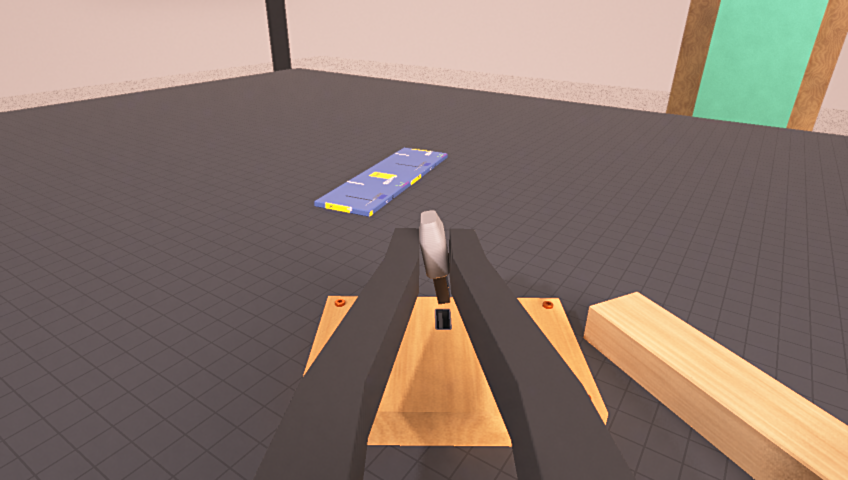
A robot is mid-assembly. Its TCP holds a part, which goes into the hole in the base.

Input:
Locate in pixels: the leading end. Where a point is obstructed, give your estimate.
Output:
(443, 294)

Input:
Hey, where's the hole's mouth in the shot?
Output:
(443, 318)

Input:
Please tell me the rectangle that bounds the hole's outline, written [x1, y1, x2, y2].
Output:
[436, 309, 450, 329]

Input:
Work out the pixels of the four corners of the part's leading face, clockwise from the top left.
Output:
(437, 286), (449, 284), (450, 303), (438, 305)

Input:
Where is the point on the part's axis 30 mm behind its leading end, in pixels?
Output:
(429, 220)

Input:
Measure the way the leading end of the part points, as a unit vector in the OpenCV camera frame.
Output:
[0.18, 0.87, 0.45]

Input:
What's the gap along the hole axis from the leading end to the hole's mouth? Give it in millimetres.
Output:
10.6 mm

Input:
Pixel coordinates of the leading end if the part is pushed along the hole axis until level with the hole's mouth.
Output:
(443, 318)

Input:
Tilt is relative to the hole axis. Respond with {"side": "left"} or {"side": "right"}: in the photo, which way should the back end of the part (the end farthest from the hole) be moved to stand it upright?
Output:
{"side": "right"}

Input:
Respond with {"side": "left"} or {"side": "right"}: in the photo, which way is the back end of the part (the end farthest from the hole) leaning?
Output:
{"side": "left"}

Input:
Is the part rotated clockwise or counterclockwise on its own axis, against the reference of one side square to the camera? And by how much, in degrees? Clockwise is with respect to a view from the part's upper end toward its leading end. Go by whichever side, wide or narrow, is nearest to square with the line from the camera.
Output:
Clockwise, 4.3°

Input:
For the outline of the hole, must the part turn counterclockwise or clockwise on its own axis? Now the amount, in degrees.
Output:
0.0°

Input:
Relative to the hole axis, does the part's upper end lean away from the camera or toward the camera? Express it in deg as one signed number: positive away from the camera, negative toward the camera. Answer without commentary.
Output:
-1.5
